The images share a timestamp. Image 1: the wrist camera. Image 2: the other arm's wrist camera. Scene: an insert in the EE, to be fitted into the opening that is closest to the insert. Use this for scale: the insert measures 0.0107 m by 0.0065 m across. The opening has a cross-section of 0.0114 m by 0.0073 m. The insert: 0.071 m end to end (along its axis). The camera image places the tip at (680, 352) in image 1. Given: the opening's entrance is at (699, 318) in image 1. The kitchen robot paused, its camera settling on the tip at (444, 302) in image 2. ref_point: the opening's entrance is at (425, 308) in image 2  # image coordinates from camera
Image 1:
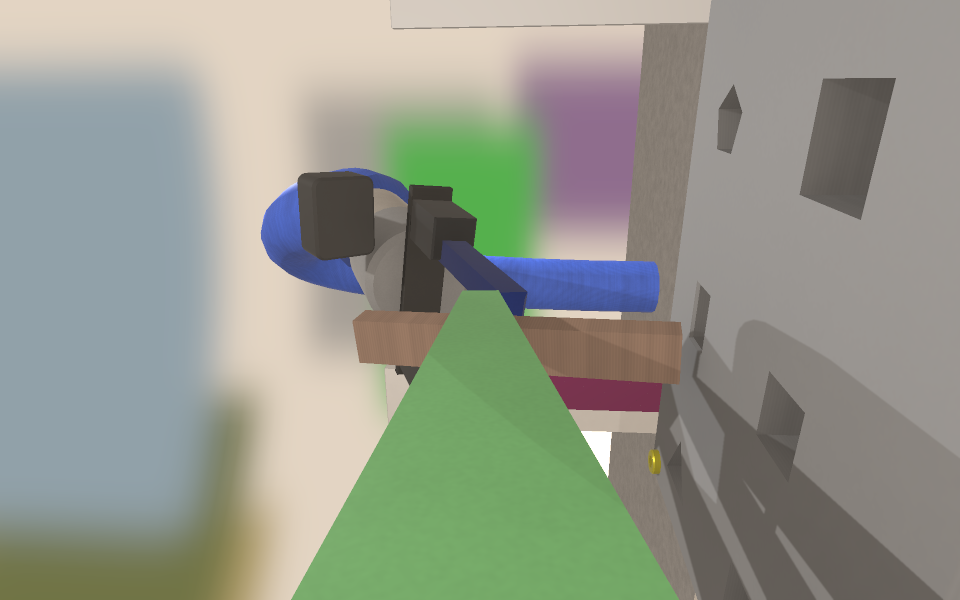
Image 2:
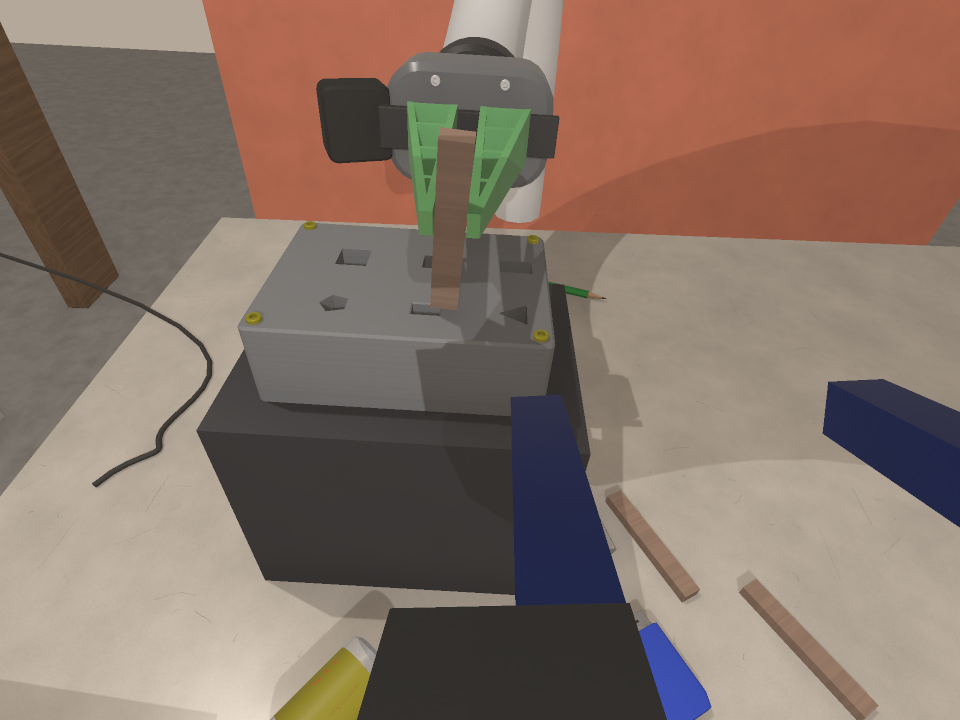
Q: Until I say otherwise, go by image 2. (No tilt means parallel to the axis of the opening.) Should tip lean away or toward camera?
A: toward
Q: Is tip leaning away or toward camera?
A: away
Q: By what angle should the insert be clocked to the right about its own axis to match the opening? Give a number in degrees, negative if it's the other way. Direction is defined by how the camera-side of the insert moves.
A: 0.0
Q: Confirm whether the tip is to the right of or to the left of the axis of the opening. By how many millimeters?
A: 7 mm right
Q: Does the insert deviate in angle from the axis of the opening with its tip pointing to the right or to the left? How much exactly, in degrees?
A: 2.6° left
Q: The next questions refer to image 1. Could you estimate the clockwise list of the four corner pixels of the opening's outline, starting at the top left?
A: (697, 284), (709, 297), (700, 352), (690, 336)
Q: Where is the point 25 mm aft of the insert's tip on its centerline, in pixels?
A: (555, 346)
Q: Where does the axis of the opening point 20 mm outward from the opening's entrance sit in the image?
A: (595, 316)
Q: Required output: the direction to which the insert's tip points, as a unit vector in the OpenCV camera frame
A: [0.96, 0.03, -0.28]
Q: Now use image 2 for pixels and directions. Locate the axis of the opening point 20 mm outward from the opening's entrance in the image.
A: (424, 265)
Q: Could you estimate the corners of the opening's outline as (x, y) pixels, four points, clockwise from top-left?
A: (412, 302), (441, 304), (439, 314), (410, 313)
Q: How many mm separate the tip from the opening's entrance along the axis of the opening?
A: 3 mm
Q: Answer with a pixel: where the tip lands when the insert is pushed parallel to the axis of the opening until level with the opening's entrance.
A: (444, 308)
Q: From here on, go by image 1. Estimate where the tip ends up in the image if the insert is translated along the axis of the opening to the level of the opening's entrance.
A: (695, 353)
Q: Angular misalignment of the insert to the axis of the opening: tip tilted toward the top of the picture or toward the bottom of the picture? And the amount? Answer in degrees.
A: 1.4° down
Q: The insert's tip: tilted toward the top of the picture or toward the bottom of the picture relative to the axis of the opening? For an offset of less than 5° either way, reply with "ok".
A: ok
